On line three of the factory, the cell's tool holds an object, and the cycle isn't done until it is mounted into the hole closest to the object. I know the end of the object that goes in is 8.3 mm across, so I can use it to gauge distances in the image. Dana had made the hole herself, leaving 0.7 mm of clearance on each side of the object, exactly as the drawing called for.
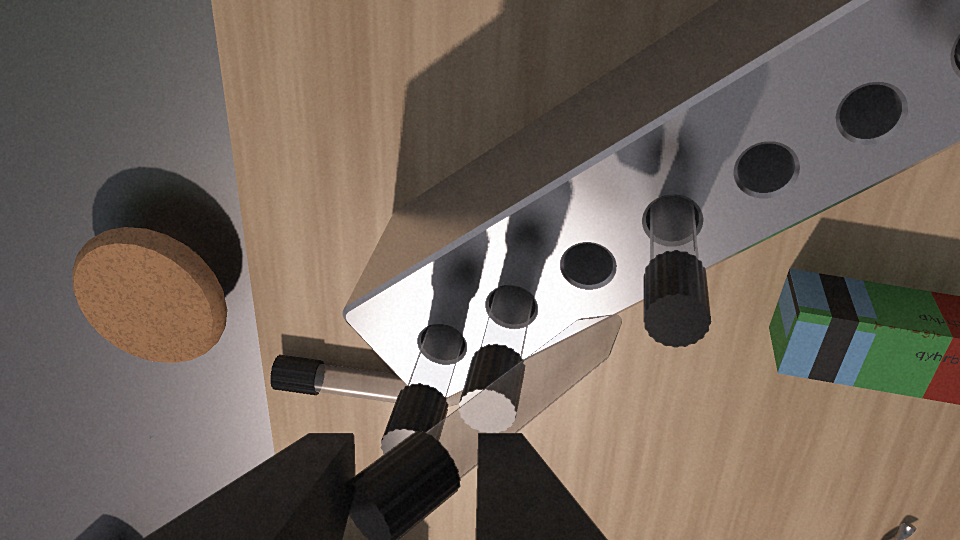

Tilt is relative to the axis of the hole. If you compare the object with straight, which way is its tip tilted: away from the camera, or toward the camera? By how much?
Toward the camera, 2 degrees

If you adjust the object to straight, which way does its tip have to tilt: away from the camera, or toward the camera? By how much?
Away from the camera, 2 degrees

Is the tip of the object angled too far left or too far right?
Too far right

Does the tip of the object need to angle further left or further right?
Further left

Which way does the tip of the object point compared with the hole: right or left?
Right

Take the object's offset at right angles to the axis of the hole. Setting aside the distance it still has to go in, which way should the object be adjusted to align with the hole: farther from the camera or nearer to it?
Farther

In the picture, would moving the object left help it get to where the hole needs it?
Yes

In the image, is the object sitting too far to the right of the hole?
Yes

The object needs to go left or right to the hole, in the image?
Left
